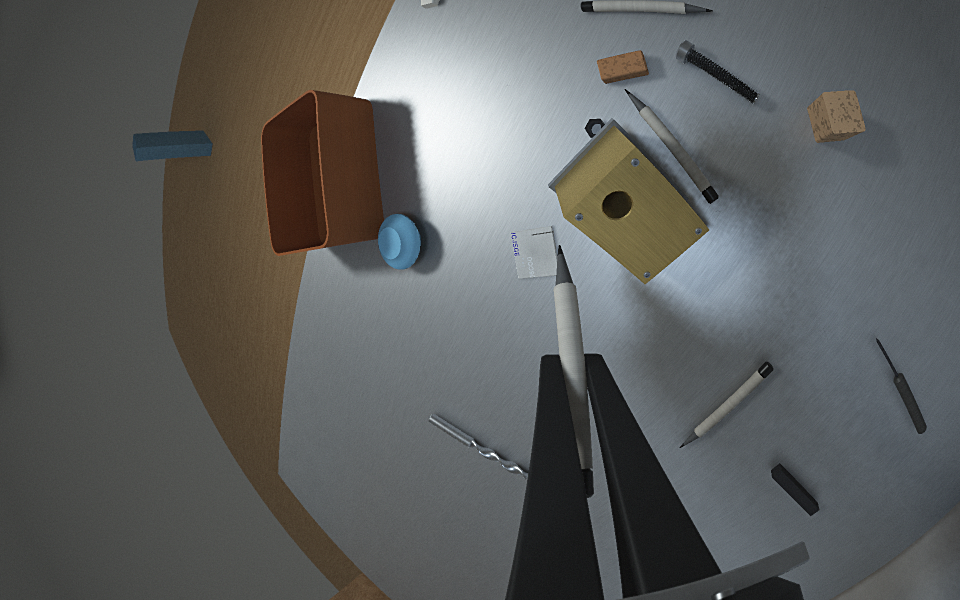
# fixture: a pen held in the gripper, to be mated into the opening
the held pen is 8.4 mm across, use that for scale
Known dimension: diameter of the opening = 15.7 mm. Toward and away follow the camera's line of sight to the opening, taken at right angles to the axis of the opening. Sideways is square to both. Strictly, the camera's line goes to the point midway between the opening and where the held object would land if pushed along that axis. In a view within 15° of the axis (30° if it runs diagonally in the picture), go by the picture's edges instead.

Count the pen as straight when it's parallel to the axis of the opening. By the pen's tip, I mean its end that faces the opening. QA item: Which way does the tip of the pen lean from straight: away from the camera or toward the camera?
The tip leans 20° toward the camera.
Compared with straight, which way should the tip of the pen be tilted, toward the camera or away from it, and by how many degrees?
Away from the camera, 20°
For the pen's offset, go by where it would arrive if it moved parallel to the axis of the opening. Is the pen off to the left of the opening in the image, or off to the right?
It's off to the left.
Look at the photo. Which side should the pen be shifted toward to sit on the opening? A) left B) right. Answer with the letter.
B
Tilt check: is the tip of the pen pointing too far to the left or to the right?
right
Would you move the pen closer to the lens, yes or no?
No
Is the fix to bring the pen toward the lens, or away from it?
Away from the lens, 18 mm.
